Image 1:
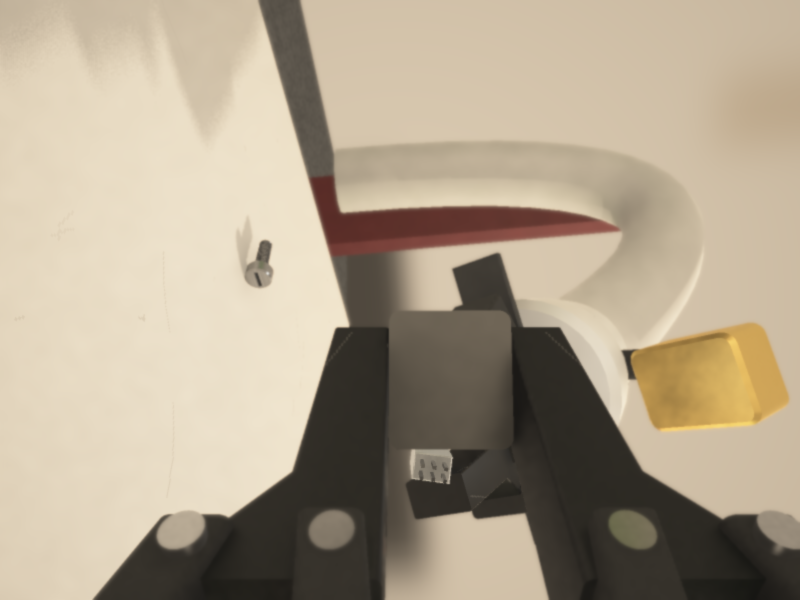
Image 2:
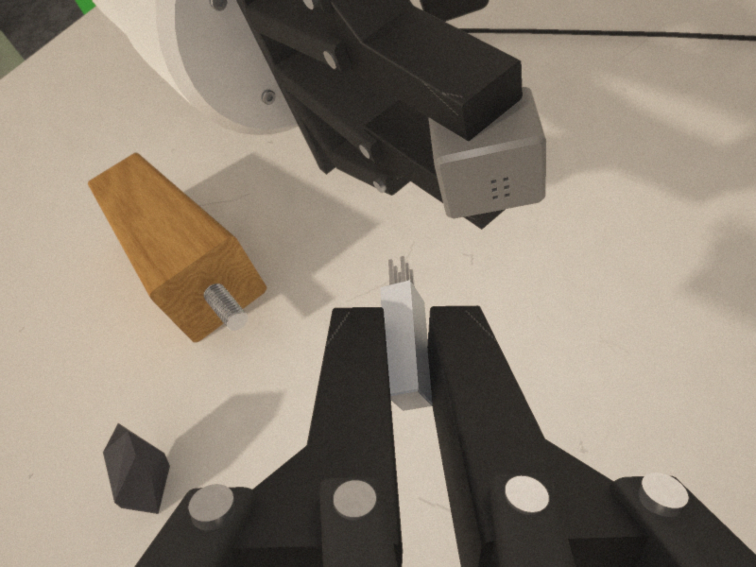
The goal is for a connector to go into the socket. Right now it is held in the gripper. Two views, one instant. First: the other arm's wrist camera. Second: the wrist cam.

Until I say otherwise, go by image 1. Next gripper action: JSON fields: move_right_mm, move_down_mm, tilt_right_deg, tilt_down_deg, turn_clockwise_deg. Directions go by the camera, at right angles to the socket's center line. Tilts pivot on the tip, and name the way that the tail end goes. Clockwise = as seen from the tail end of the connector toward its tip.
{"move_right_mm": -1.1, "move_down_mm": -22.6, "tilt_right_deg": 0, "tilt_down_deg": 0, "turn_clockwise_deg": 8}
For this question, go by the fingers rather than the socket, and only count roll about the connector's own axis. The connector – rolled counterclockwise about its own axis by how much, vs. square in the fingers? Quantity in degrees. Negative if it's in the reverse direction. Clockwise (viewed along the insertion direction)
23.6
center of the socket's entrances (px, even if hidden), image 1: [432, 368]
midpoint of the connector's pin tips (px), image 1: [434, 473]
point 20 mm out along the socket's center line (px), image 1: [427, 368]
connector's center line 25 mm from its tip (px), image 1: [428, 454]
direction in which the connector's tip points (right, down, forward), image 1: [0.00, -0.12, -0.99]
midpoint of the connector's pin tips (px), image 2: [401, 265]
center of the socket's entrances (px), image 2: [500, 189]
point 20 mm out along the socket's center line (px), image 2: [517, 265]
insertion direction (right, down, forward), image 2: [-0.03, -0.84, 0.54]
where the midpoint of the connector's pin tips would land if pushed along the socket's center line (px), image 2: [397, 205]
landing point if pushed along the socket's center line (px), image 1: [439, 490]
